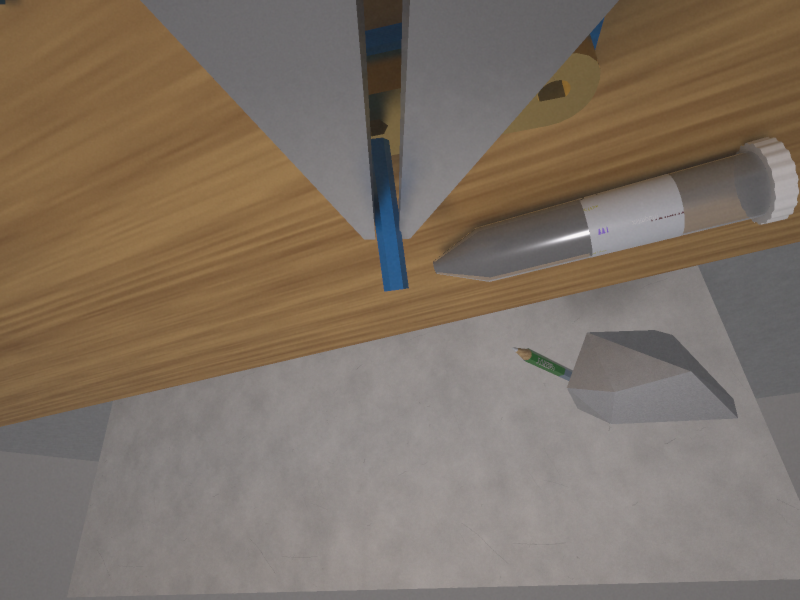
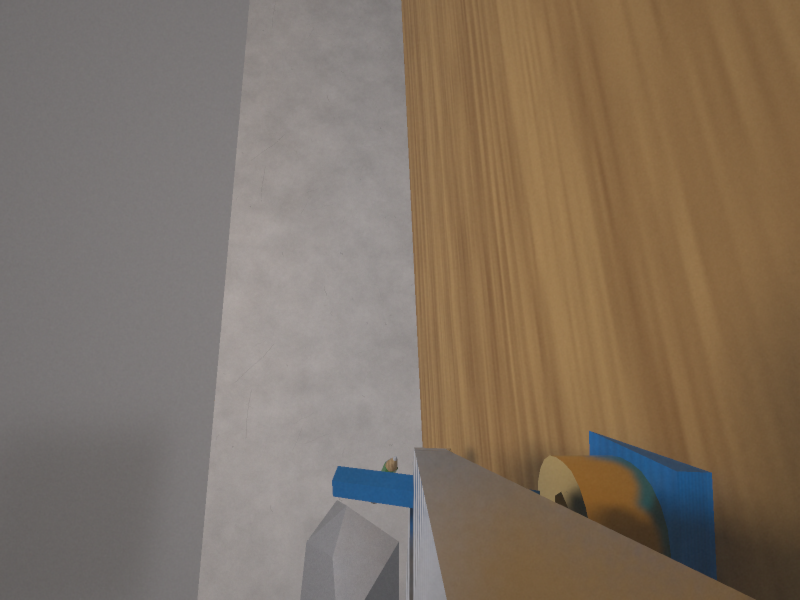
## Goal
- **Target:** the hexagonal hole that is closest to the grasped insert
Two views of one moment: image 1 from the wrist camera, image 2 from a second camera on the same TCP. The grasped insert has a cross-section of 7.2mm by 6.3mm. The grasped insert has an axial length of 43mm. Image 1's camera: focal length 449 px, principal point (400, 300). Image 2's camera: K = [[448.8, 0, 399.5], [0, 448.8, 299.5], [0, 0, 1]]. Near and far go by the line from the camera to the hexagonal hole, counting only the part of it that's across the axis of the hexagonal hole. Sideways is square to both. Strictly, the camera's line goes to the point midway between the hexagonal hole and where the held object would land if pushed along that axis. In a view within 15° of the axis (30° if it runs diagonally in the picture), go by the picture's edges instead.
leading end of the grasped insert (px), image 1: (376, 141)
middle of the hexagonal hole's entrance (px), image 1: (375, 128)
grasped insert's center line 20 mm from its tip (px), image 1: (385, 211)
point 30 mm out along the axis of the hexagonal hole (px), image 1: (383, 221)
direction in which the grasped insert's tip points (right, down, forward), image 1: [-0.13, -0.99, -0.03]
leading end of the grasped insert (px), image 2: (539, 508)
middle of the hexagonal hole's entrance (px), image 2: (561, 511)
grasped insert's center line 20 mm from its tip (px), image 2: (438, 494)
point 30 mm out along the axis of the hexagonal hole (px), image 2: (404, 512)
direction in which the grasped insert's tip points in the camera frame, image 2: [0.95, -0.01, -0.32]
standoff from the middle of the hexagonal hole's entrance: 3.8 mm
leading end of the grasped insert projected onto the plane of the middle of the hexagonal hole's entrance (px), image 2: (559, 508)
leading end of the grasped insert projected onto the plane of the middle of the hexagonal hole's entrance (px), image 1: (375, 130)

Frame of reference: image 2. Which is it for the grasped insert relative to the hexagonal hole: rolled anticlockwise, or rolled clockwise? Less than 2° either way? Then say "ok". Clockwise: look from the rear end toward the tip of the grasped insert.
clockwise

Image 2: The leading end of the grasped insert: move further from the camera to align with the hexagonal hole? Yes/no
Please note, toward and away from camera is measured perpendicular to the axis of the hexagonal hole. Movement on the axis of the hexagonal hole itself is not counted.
no

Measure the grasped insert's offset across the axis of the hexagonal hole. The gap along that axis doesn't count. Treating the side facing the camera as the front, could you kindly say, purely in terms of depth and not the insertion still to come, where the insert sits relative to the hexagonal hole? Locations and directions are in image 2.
Behind it

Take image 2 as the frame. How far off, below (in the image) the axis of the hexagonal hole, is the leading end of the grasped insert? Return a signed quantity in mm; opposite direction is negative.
-0.6

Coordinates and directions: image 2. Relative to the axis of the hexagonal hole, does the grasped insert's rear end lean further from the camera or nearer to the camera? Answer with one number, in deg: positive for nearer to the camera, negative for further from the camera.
-19

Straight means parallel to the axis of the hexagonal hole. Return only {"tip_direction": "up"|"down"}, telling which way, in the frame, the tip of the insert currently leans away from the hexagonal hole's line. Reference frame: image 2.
{"tip_direction": "down"}
